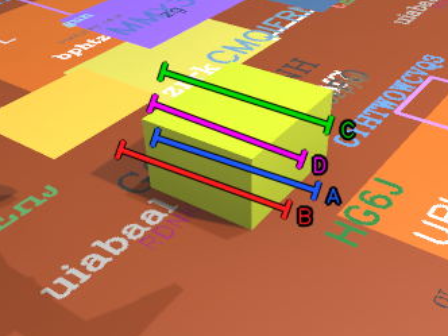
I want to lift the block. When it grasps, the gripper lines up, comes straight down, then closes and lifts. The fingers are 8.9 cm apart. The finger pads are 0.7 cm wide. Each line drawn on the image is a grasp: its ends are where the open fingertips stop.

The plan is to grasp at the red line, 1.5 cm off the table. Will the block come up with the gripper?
Yes.
